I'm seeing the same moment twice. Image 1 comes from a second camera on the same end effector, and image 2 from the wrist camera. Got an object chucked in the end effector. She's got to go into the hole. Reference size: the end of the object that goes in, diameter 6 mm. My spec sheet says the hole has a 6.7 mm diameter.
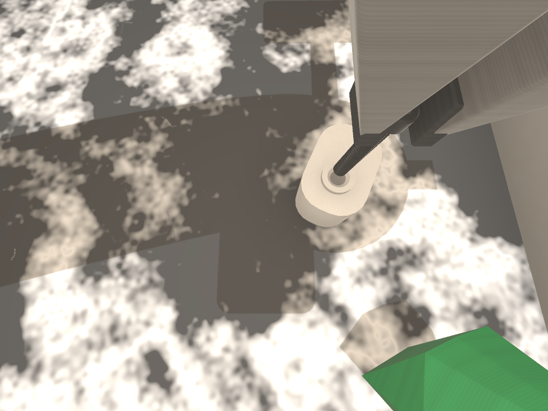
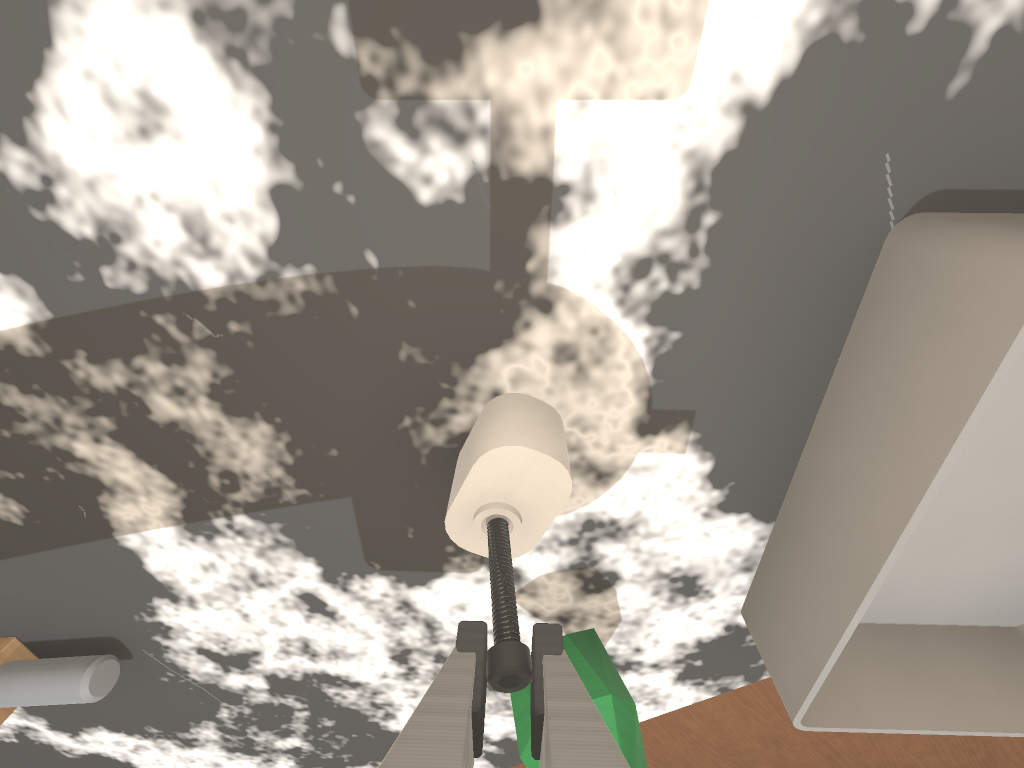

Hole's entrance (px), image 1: (338, 176)
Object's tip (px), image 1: (339, 169)
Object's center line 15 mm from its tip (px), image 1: (355, 153)
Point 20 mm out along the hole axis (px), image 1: (354, 154)
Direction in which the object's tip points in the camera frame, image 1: [-0.11, 0.24, 0.97]
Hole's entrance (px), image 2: (497, 526)
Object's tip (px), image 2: (497, 524)
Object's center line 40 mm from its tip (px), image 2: (509, 675)
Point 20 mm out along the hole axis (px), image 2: (493, 588)
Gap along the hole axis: 1.6 mm
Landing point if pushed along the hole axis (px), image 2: (497, 520)
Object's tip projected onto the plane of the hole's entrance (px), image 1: (338, 171)

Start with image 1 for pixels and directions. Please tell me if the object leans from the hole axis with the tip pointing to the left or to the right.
Left

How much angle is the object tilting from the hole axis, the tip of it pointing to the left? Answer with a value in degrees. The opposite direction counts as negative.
+6.4

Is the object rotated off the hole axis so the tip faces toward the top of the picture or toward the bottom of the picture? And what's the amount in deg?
Up, 0.7 degrees

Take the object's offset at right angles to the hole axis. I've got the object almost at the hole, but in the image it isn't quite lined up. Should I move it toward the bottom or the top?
bottom

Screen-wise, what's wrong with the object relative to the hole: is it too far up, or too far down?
It's too far up on the screen.

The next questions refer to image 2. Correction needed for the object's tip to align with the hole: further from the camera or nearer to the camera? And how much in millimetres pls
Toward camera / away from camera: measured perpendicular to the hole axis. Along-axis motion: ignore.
Further, 2.4 mm

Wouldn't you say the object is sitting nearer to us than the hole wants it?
Yes

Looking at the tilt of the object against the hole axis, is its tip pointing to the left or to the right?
Left

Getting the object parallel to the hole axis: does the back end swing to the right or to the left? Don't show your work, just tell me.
Left
